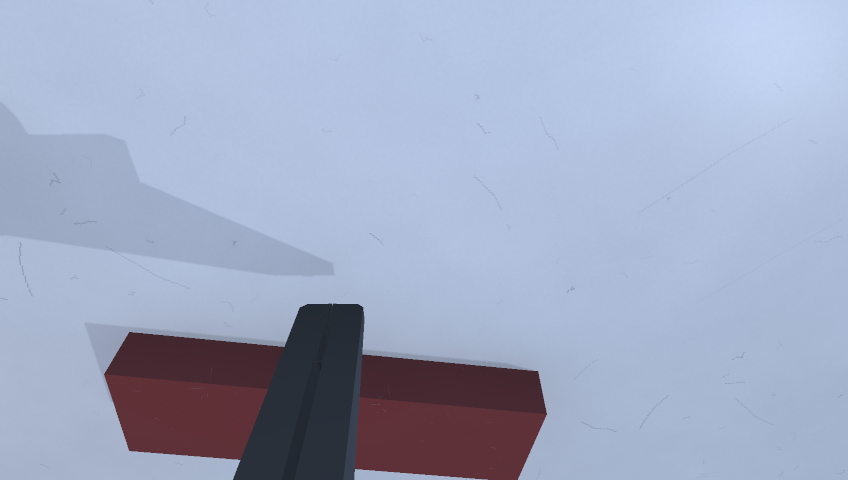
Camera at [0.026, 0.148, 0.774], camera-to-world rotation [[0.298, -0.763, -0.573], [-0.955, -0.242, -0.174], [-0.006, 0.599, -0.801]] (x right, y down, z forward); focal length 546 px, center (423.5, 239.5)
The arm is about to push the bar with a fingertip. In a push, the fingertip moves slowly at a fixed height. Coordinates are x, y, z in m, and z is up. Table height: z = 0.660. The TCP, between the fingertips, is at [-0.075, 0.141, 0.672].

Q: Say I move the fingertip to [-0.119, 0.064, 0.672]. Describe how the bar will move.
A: It slides, and turns clockwise by about 20° (seen from above).

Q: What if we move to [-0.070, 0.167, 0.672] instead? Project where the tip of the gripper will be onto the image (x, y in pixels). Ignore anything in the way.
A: [235, 272]

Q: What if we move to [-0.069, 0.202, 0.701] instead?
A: [2, 322]

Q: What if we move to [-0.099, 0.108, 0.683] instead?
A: [429, 424]

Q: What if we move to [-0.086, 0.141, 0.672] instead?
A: [325, 335]

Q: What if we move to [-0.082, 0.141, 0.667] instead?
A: [333, 314]
